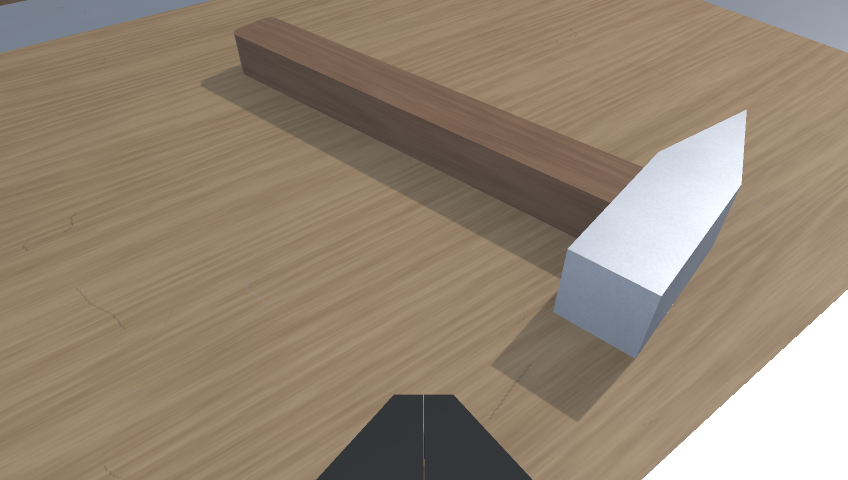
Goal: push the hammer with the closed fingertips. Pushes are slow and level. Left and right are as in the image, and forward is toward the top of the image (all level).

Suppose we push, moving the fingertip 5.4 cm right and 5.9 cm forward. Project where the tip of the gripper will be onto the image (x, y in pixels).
[605, 243]

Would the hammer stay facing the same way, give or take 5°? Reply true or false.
true
